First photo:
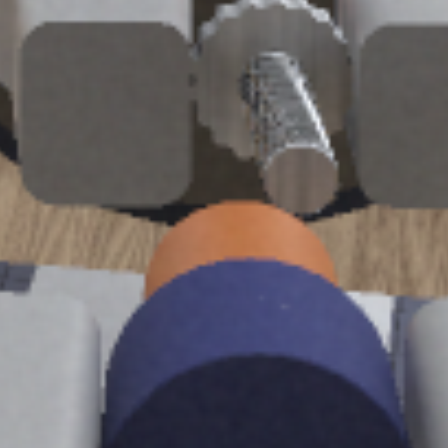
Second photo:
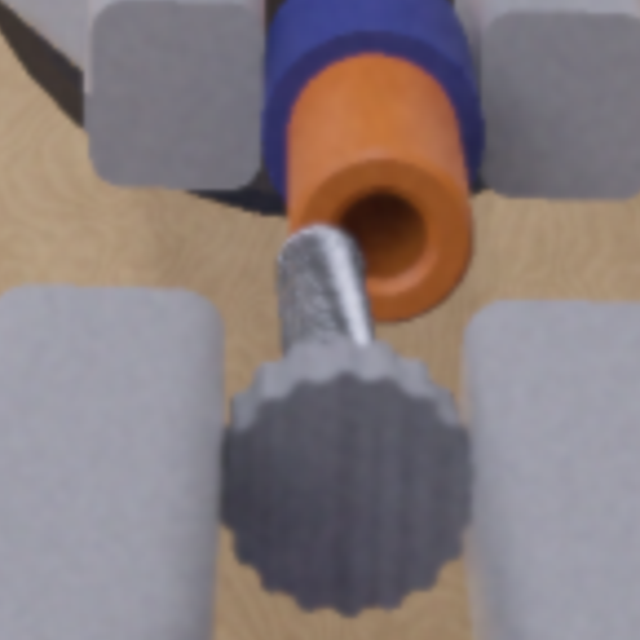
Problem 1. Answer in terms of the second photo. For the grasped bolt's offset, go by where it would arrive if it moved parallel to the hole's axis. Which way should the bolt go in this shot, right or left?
It should go right.
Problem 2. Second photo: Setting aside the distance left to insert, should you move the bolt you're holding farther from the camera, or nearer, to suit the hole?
Farther
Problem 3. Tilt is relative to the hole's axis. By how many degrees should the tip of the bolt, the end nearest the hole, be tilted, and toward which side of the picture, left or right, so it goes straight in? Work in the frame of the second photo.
2° to the right
